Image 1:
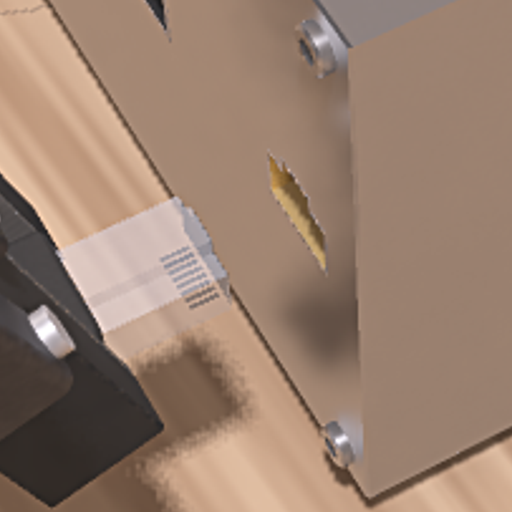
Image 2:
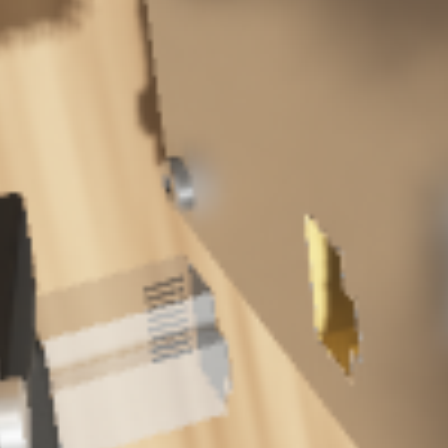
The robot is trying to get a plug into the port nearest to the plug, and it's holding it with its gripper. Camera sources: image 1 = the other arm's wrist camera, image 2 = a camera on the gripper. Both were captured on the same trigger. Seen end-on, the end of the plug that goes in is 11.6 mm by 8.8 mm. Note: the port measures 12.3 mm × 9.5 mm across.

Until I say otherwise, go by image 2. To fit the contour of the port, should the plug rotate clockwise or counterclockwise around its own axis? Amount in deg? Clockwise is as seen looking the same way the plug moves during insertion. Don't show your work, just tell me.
0°
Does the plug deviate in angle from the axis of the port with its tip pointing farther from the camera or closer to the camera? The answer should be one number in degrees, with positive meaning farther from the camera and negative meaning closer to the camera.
0
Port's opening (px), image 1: (297, 211)
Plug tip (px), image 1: (205, 251)
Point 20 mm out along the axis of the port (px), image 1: (130, 289)
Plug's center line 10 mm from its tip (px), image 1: (121, 291)
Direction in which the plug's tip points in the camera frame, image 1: [0.87, -0.41, 0.27]
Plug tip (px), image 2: (206, 332)
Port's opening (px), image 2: (329, 297)
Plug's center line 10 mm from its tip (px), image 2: (92, 366)
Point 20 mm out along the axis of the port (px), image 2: (103, 364)
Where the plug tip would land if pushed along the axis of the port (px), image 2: (329, 296)
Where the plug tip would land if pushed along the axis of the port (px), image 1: (296, 209)
